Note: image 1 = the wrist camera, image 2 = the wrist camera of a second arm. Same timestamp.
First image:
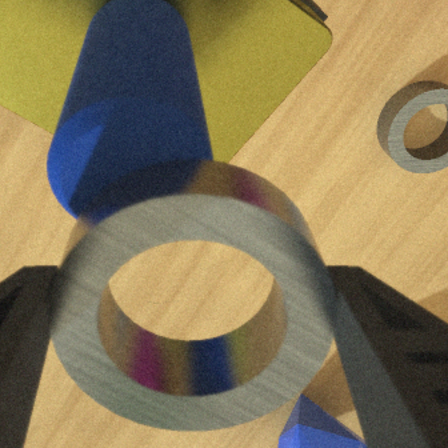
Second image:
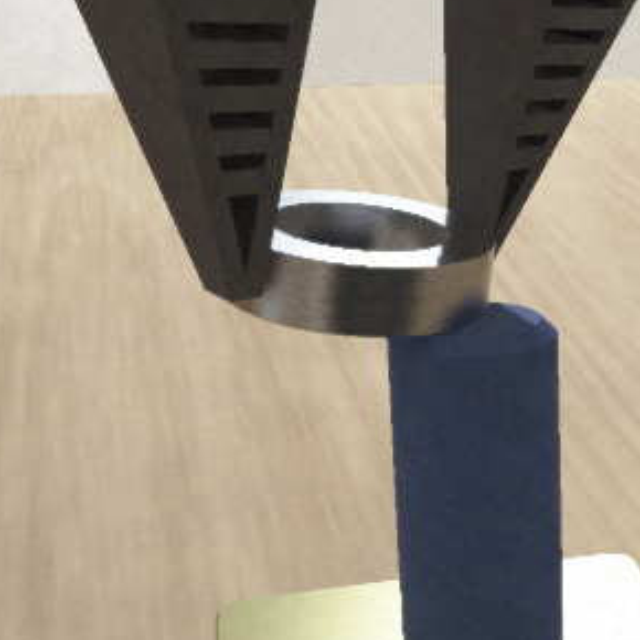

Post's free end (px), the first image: (130, 180)
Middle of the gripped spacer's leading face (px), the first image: (190, 272)
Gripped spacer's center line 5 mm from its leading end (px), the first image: (191, 299)
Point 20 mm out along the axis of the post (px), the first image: (123, 313)
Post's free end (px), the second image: (472, 318)
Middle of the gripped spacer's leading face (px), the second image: (355, 293)
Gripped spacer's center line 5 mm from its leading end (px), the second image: (358, 255)
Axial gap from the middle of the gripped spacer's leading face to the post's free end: 2.6 mm
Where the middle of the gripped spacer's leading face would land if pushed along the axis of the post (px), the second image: (356, 313)
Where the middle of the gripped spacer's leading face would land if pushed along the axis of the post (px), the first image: (189, 258)

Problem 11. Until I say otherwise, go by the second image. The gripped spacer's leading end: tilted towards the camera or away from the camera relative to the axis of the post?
Away

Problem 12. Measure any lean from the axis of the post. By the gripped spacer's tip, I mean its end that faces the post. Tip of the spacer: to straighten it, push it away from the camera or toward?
Toward

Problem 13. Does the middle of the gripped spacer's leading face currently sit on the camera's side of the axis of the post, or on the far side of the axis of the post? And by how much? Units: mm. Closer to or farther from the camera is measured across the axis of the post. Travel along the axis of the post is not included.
Far side, 4.9 mm

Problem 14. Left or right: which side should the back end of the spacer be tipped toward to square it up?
Left

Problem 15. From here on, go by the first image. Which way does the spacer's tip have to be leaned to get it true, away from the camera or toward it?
Toward

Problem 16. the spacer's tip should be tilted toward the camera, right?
yes
